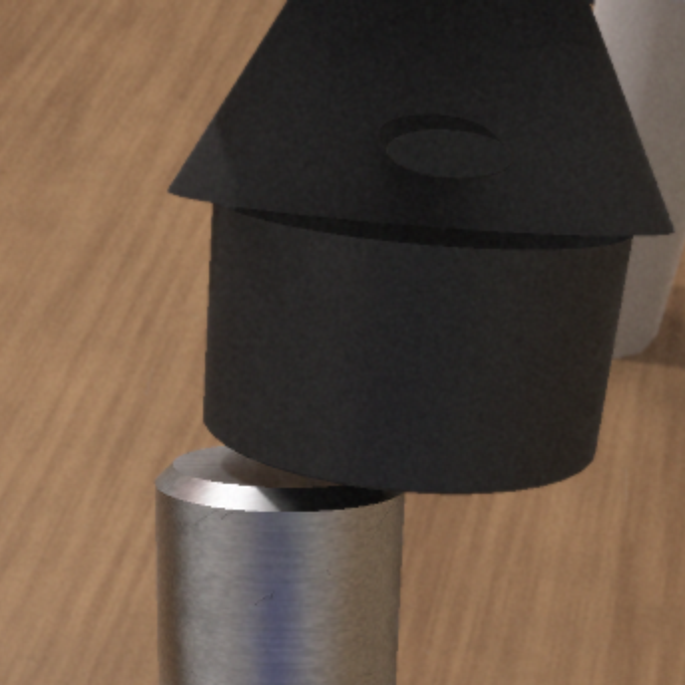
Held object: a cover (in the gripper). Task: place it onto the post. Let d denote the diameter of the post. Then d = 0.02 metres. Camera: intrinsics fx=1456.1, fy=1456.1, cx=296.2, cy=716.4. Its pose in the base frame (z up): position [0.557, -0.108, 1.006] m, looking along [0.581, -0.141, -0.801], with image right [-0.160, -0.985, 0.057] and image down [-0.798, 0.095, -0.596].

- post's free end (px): (280, 464)

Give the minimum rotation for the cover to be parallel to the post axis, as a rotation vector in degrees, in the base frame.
[-2, 6, 1]

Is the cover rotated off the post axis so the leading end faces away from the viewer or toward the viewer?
away

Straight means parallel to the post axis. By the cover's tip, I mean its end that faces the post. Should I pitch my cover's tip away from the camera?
No.

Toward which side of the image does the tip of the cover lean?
Left
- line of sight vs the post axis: 78°
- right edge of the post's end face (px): (387, 466)

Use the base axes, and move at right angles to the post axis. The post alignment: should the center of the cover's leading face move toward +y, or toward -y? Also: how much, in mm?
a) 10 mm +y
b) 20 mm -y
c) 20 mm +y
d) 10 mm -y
a
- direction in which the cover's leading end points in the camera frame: [-0.07, 0.89, 0.46]
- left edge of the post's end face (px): (173, 461)
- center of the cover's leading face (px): (398, 431)
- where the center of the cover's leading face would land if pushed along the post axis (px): (396, 461)

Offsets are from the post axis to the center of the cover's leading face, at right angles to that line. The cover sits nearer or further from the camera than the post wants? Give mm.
Further, 2 mm.

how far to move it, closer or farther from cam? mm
closer, 2 mm

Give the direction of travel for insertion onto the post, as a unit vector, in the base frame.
[-0.52, 0.06, -0.85]
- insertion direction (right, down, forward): [-0.02, 0.93, 0.37]
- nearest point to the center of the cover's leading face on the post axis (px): (281, 433)
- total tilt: 6°
